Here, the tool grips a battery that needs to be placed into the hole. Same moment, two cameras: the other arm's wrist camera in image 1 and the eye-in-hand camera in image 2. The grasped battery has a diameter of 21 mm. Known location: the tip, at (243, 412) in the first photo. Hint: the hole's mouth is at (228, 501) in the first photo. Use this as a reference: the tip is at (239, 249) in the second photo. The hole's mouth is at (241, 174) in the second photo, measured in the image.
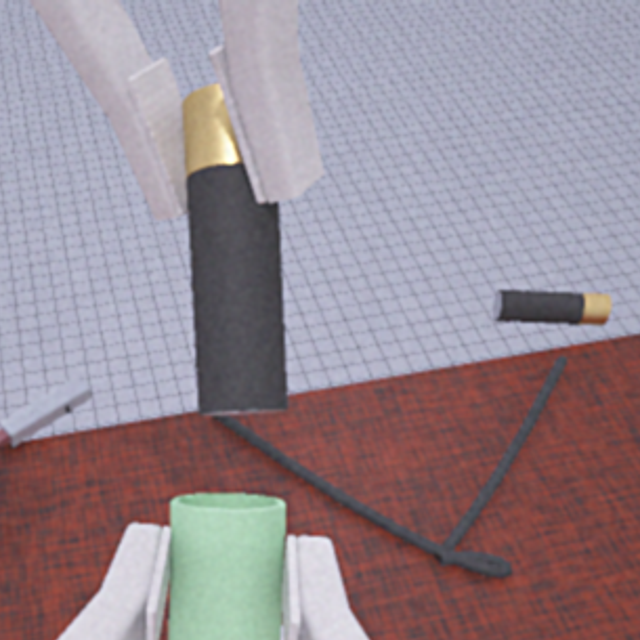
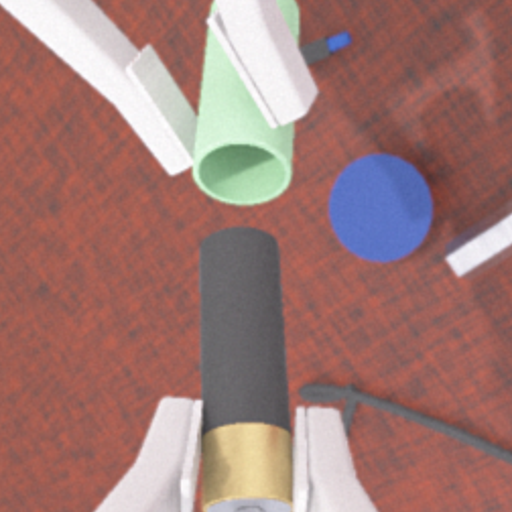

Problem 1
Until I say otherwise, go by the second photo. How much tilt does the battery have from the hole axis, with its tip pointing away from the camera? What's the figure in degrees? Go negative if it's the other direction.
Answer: 0
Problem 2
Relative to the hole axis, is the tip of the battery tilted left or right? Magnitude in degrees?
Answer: Left, 6°
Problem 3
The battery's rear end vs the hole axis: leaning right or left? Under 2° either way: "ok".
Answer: Right
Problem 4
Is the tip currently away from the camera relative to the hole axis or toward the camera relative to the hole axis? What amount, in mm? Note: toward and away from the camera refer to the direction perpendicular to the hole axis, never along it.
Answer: Away, 5.6 mm
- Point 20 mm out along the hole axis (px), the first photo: (230, 413)
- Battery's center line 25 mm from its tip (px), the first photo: (237, 303)
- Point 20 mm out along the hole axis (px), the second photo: (236, 236)
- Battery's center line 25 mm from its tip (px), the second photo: (242, 333)
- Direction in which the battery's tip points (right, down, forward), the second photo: [-0.01, -0.90, 0.43]
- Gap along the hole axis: 20.1 mm
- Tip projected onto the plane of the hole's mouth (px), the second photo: (244, 188)
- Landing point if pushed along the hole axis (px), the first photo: (240, 498)
